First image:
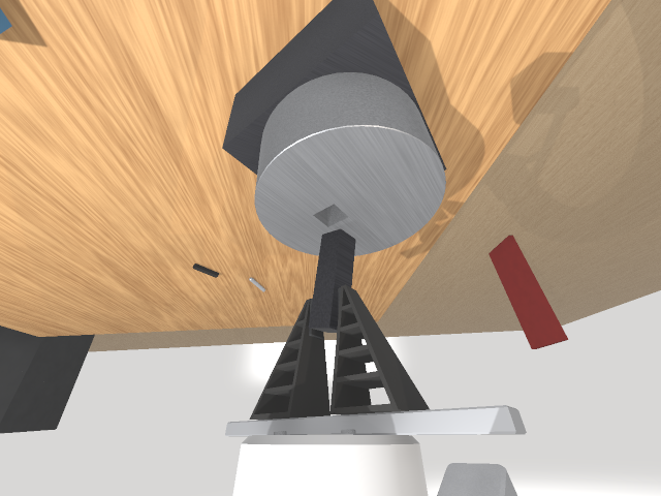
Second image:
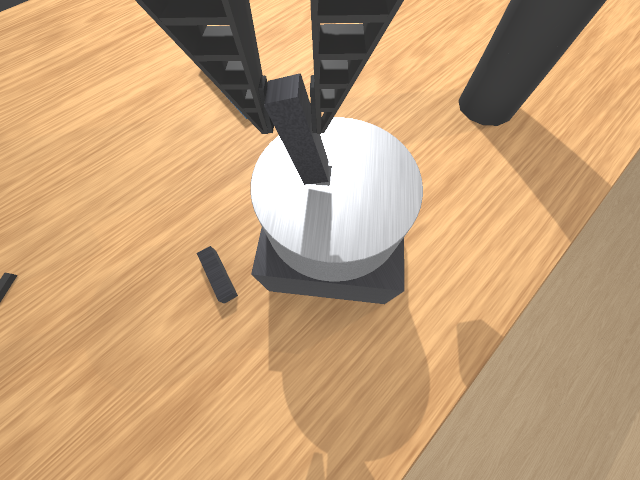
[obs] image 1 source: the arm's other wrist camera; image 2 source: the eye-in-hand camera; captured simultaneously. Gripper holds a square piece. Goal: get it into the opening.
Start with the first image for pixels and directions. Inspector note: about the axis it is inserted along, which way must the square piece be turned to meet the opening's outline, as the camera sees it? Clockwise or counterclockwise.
clockwise

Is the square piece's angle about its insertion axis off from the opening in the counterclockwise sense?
Yes.
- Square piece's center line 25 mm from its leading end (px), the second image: (303, 140)
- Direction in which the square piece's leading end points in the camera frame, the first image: [0.12, -0.90, 0.41]

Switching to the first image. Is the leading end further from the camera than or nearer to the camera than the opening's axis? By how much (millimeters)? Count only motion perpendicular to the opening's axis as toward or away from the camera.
6.0 mm further

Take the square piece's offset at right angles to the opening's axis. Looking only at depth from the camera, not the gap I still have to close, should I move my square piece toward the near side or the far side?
Toward the near side.
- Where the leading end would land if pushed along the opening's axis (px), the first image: (337, 222)

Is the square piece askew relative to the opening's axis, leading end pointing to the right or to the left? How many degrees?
11° right
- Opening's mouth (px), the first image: (331, 216)
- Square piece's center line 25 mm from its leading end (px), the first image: (334, 278)

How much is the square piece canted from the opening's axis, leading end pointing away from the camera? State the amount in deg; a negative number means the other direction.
-7

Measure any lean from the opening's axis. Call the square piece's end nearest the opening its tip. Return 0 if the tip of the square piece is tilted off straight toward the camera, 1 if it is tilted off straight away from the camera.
0
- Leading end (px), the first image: (339, 236)
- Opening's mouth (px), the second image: (318, 174)
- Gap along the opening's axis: 10.2 mm
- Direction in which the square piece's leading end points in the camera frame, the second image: [0.24, 0.39, 0.89]
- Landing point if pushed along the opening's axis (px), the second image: (317, 184)
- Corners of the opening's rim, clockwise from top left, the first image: (312, 215), (334, 203), (348, 217), (328, 227)
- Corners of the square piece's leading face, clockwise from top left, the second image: (306, 165), (328, 162), (327, 181), (305, 184)
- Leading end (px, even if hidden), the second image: (316, 173)
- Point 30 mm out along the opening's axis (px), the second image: (317, 137)
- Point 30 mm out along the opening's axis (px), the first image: (334, 262)

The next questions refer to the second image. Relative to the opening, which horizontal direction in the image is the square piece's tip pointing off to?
Right

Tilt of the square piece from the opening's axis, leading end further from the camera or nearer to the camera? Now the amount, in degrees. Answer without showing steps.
2° nearer
